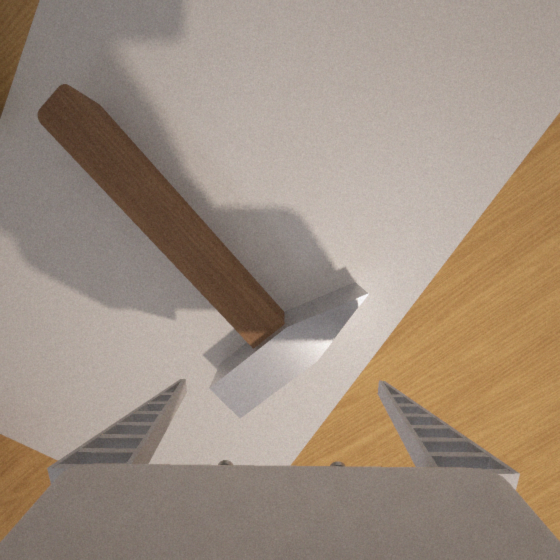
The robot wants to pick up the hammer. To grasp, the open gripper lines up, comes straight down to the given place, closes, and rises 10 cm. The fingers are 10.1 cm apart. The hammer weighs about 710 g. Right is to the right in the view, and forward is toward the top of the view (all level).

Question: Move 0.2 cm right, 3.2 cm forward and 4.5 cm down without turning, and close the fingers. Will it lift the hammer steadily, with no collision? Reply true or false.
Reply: false

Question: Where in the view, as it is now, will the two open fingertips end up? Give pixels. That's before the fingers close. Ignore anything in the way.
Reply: (210, 301) and (361, 302)

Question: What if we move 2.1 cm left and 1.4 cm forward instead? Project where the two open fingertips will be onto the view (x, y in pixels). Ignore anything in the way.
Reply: (142, 361) and (338, 363)

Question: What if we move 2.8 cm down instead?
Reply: (201, 358) and (362, 360)

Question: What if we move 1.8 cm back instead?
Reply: (188, 415) and (375, 417)

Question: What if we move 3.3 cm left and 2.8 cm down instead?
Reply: (150, 358) and (309, 359)
